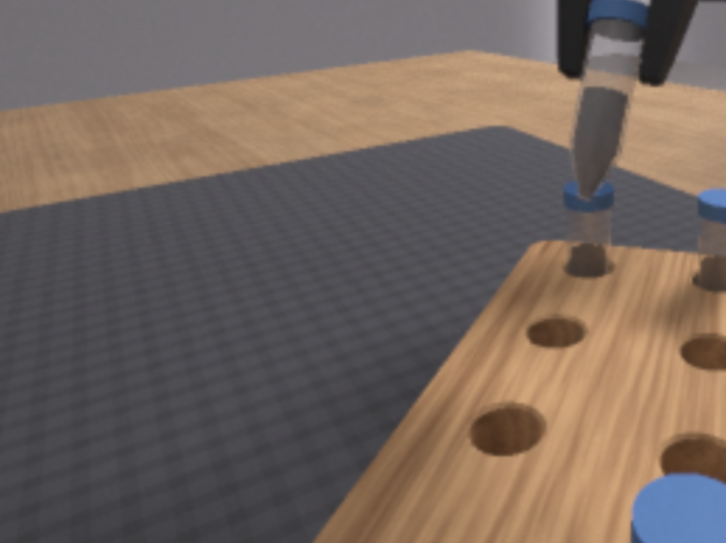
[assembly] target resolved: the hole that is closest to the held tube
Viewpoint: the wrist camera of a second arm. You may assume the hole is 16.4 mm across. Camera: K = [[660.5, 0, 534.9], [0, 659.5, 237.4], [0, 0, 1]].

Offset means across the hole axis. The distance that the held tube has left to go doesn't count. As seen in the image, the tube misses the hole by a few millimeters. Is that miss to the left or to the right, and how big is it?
To the right, 8.2 mm
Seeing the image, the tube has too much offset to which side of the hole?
The right
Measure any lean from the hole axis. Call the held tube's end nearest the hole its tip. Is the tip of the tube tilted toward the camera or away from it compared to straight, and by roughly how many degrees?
Toward the camera, 26°
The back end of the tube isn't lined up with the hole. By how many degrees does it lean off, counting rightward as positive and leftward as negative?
+12°
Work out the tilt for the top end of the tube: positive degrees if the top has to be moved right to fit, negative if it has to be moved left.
-12°
